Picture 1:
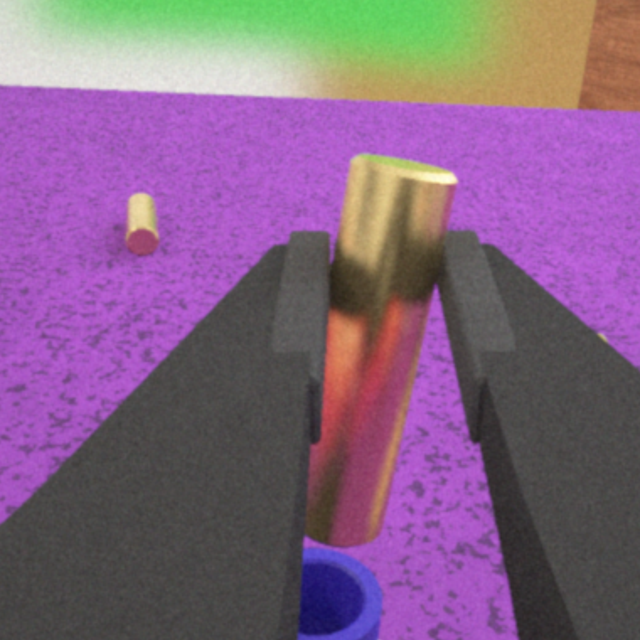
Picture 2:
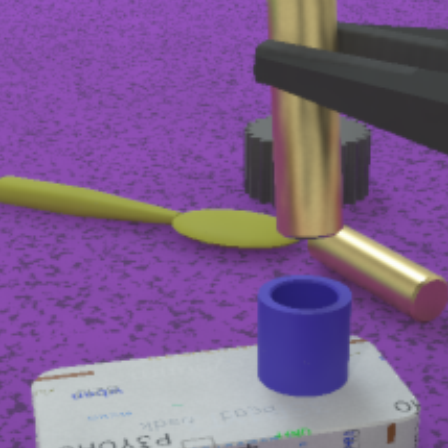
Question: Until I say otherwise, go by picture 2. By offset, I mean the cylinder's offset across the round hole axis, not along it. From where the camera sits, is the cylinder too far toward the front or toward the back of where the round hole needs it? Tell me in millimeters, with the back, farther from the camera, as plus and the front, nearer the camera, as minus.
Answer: +2 mm
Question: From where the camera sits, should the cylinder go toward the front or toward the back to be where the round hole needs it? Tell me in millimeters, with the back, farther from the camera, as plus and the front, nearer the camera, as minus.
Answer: -2 mm
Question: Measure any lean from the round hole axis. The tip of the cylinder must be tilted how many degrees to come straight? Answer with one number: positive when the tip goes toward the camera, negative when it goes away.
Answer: -8°
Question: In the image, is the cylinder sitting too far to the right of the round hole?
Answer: Yes
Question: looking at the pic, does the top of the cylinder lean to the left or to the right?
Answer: left
